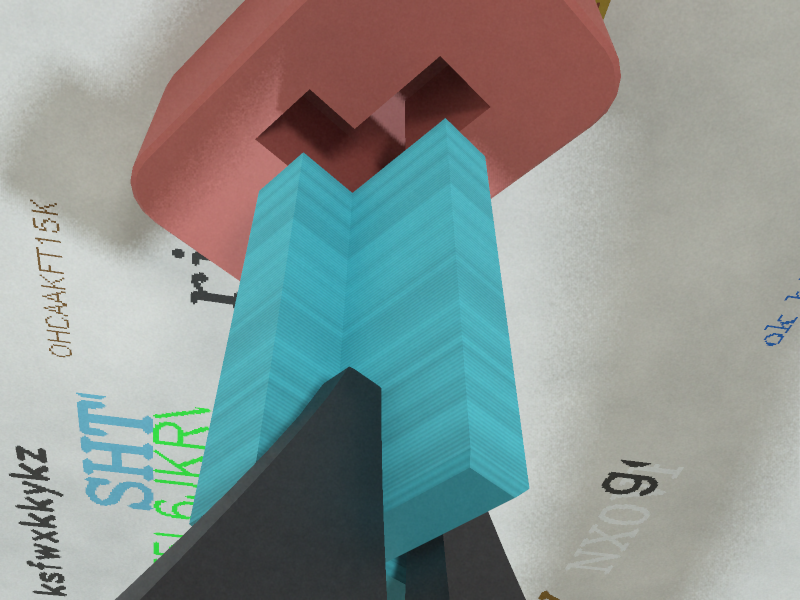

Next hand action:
It's lined up and straight, so guide it straight in.
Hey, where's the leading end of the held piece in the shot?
x=393, y=189
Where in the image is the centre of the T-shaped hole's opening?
x=392, y=142
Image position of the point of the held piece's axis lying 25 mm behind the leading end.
x=392, y=286
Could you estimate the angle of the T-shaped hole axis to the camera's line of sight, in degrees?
32
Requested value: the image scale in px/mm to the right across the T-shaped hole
5.3
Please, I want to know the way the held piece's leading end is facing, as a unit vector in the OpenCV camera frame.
[0.00, -0.68, 0.73]
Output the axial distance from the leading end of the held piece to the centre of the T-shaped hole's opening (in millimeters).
17
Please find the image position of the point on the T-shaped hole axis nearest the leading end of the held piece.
x=391, y=194
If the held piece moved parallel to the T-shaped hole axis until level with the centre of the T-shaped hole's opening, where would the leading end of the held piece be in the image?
x=393, y=137
